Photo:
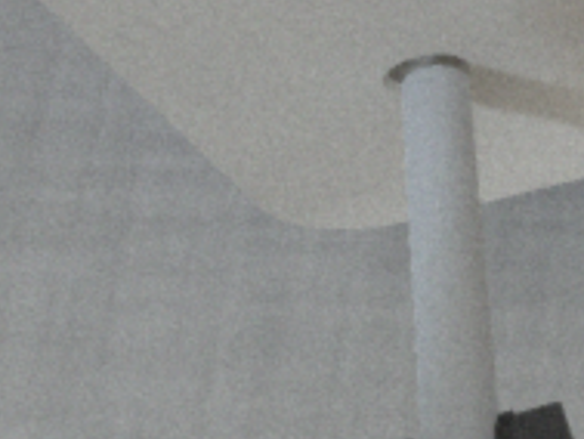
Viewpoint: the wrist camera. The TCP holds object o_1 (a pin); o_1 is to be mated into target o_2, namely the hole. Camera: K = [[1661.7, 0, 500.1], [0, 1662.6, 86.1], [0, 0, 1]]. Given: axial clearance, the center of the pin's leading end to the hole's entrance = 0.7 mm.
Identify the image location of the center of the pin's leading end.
(435, 81)
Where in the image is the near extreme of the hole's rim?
(423, 59)
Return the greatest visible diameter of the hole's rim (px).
73 px
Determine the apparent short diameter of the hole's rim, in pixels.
31 px
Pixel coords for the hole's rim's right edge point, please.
(462, 68)
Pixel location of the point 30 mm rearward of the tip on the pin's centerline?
(460, 420)
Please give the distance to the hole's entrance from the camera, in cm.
13.6 cm
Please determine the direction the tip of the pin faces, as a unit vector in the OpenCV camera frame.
[-0.08, -0.80, 0.59]
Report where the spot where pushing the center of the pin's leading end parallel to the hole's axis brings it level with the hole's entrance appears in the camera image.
(433, 74)
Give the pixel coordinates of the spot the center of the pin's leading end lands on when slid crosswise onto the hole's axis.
(427, 82)
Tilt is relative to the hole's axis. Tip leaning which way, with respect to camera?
Away from the camera.
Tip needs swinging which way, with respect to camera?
Toward the camera.
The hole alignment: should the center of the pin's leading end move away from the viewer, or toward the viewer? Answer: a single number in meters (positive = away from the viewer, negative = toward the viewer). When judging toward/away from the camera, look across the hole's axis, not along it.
0.000
